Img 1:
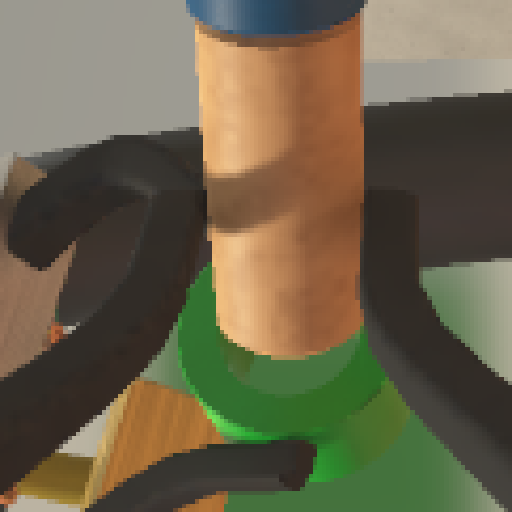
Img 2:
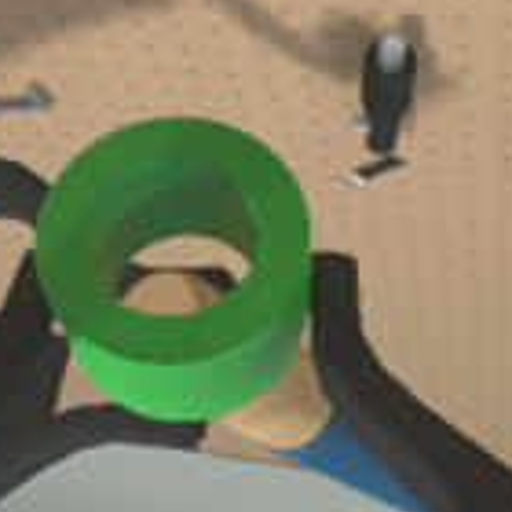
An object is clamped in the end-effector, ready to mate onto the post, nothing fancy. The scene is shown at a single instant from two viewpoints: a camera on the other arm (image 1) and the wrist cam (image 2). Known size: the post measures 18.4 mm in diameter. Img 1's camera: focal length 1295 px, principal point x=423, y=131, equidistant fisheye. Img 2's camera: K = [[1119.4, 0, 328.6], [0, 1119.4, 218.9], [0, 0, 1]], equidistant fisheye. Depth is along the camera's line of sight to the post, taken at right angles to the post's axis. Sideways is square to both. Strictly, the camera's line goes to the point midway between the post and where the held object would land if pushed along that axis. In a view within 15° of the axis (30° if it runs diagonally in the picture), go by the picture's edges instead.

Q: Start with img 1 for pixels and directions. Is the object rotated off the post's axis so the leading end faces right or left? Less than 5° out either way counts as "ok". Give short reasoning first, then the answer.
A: Leading end at x=288, y=327
20 mm back along its center line: x=311, y=380
If it were straight, that would be at x=295, y=436
The difference has a component of 19.5 px right
At about 6.61 px/mm, that's 19.5 / 6.61 = 3.0 mm
Its rear end leans asin(3.0 / 20) = 9° that way, so its leading end points left
Final answer: left
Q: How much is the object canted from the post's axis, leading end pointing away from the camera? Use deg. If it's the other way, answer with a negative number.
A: -30
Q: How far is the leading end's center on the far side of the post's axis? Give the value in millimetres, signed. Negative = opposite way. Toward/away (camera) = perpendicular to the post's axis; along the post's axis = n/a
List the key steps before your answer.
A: Leading end at x=288, y=327, post at x=291, y=320
Gap along the axis ≈ 12.6 mm
Pushed straight on, it lands at x=284, y=250
Its miss has a component of 69.9 px away from the camera
Scale that way ≈ 4.19 px/mm
Offset = 69.9 / 4.19 = 16.7 mm
Final answer: 16.7
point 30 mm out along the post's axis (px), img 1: x=302, y=498
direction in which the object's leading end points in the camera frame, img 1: [-0.08, -0.54, -0.84]
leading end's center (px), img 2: x=186, y=305
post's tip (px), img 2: x=153, y=321
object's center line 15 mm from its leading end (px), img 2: x=176, y=256
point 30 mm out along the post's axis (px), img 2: x=17, y=240
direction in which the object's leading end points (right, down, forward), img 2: [-0.03, 0.46, 0.89]
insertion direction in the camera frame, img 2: [0.49, 0.42, 0.77]
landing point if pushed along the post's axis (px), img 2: x=238, y=336
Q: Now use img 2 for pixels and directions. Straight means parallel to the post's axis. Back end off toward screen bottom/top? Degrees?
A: Toward screen top, 16°
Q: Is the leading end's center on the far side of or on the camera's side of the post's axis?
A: camera's side
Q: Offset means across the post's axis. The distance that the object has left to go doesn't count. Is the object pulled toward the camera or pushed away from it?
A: pulled
